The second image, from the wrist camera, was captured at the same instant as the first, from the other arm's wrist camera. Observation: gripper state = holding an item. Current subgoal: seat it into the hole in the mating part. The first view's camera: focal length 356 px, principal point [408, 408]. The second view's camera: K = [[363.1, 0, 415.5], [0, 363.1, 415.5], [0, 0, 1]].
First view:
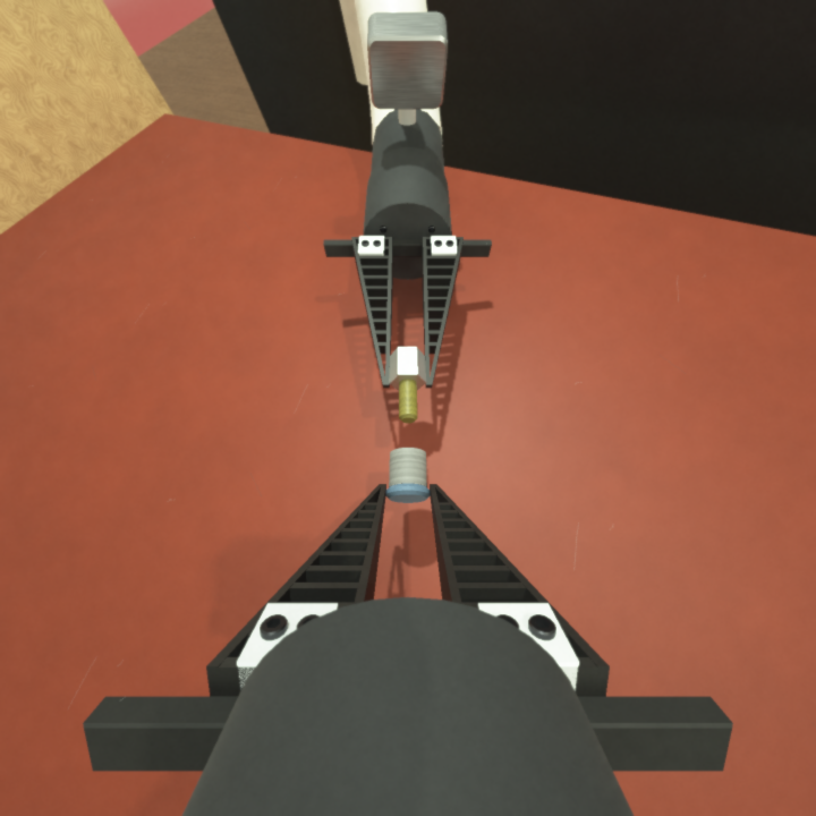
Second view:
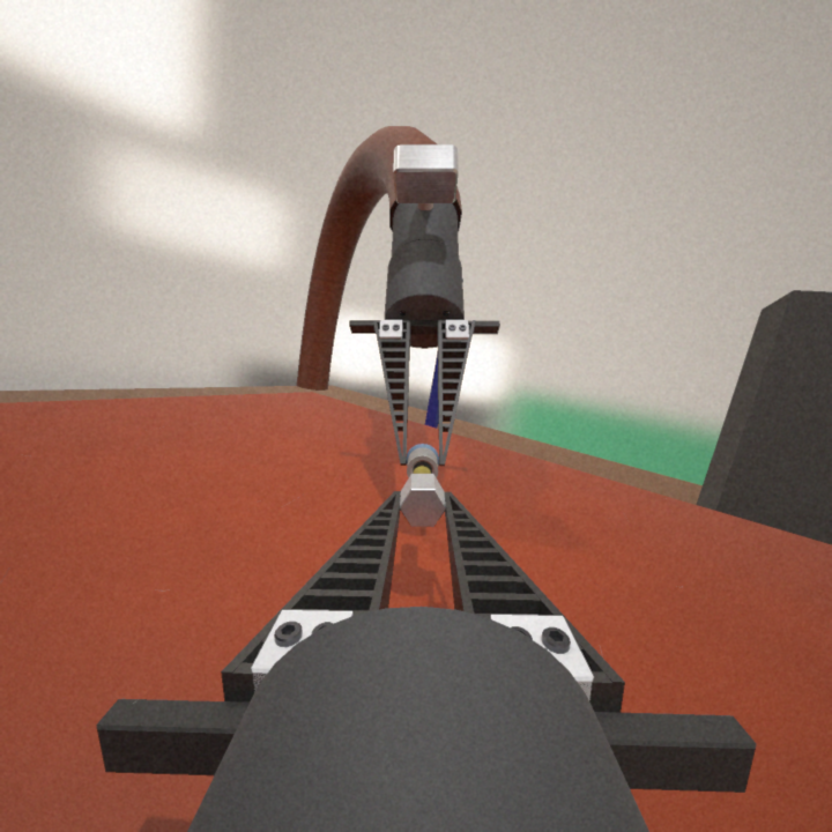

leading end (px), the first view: [408, 420]
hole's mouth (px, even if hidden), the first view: [407, 454]
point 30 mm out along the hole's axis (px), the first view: [407, 404]
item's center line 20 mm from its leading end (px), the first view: [407, 389]
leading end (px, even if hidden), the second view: [421, 473]
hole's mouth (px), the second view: [422, 471]
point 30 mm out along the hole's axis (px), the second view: [422, 490]
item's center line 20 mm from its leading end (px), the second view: [422, 488]
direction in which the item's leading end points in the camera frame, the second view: [0.01, -0.21, 0.98]
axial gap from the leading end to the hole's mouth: 17.7 mm
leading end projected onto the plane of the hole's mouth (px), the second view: [422, 463]
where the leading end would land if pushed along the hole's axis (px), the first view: [408, 450]
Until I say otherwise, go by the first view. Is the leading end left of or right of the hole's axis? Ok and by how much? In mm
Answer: 0.3 mm right
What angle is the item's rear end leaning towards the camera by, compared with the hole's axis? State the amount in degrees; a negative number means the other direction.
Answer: -1
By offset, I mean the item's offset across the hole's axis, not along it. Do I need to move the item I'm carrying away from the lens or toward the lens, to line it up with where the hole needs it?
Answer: I need to move it away from the lens.
